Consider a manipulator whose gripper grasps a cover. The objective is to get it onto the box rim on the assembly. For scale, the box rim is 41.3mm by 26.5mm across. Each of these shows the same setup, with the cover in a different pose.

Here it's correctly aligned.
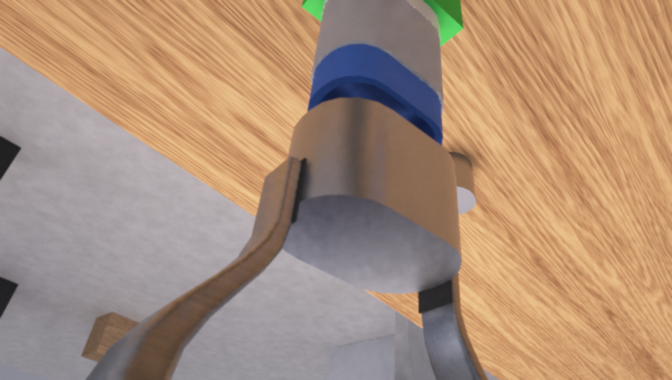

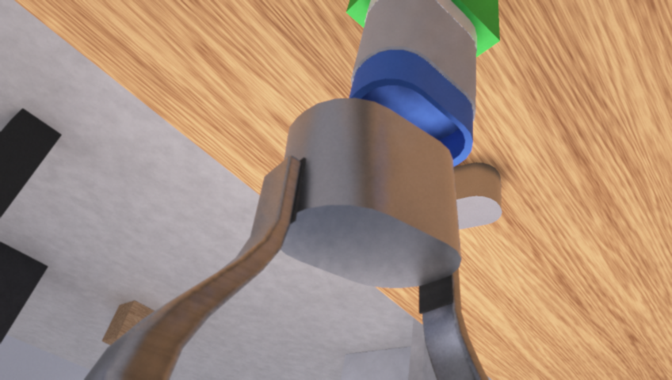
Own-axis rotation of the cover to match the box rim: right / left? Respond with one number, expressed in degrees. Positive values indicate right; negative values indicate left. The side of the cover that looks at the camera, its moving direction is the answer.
0

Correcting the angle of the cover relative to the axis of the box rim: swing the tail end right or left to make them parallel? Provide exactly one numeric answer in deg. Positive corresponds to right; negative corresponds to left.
-7

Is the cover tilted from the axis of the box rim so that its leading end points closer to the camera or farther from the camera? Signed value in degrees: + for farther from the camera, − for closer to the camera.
-5

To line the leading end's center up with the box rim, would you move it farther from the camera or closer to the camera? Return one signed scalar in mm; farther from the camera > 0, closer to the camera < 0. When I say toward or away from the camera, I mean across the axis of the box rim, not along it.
7

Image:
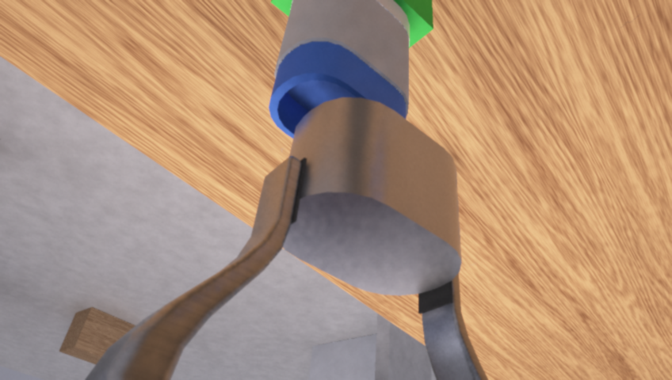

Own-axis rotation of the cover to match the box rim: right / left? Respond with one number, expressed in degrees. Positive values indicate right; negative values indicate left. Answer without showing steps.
2

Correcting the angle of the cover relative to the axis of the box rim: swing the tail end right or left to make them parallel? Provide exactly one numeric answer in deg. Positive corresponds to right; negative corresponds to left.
1

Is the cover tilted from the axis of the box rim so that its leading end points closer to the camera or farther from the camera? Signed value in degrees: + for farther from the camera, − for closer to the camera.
1

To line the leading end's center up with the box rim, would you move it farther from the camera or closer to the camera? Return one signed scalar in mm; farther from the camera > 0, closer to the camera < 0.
-1

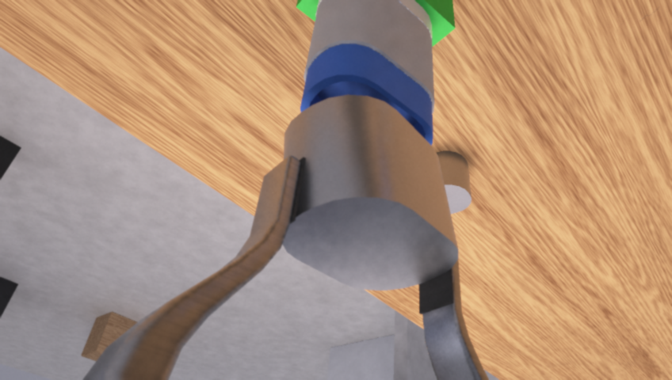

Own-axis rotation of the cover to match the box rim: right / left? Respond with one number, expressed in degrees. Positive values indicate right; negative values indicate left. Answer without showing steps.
-12

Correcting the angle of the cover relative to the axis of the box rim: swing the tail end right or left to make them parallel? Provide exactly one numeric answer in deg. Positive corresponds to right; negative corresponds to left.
-8

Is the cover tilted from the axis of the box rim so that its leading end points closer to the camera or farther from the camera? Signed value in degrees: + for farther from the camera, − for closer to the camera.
-2

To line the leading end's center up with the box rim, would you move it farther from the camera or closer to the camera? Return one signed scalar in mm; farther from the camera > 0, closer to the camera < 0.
2

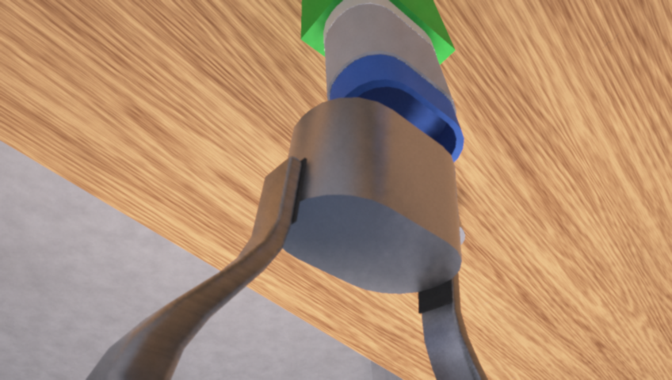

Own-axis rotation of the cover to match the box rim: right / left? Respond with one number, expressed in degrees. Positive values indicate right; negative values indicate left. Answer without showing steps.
0

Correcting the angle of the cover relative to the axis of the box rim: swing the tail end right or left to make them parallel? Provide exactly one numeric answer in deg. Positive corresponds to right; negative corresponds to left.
9

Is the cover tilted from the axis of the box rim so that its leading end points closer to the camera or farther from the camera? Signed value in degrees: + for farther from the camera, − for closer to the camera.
-7

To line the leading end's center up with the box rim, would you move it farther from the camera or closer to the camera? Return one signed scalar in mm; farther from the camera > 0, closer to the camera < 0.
2

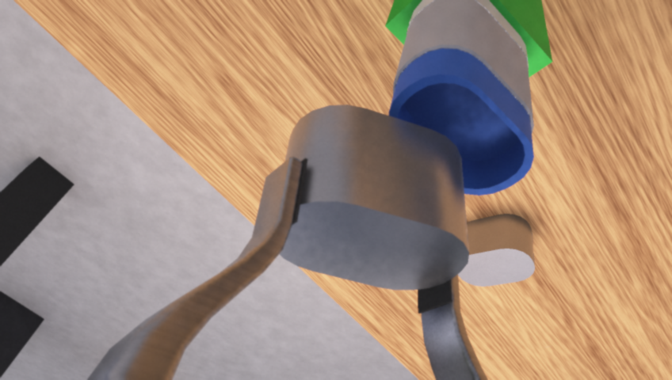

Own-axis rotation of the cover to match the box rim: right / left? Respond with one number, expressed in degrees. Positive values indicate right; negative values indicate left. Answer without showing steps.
21

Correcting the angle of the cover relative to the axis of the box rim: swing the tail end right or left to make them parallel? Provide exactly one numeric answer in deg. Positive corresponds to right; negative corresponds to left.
-8

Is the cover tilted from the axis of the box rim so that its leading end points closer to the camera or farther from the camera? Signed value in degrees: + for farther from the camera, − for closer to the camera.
-9

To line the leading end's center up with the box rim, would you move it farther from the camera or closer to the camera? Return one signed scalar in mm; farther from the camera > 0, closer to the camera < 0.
-7

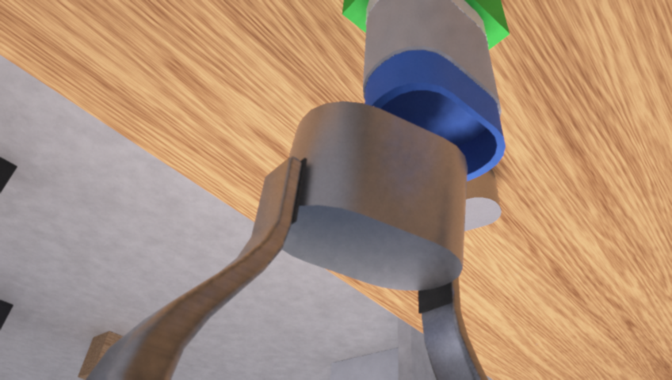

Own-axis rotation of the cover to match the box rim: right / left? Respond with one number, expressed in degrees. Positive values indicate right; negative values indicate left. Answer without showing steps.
14

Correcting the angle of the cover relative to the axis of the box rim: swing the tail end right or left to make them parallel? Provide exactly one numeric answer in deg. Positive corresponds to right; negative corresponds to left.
7

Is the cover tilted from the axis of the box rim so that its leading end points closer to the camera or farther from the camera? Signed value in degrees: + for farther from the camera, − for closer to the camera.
-6

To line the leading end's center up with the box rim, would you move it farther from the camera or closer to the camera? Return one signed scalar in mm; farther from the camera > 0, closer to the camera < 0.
0

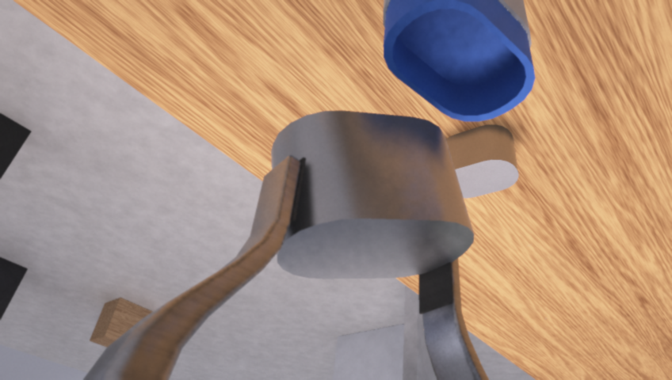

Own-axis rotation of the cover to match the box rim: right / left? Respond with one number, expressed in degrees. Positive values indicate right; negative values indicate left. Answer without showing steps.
24

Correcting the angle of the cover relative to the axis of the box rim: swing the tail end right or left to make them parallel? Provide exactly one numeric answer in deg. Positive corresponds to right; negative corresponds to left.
-12

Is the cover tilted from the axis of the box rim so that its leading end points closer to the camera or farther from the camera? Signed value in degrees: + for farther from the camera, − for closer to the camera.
-6

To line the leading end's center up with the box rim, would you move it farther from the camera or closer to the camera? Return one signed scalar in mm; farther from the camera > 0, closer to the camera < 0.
-16
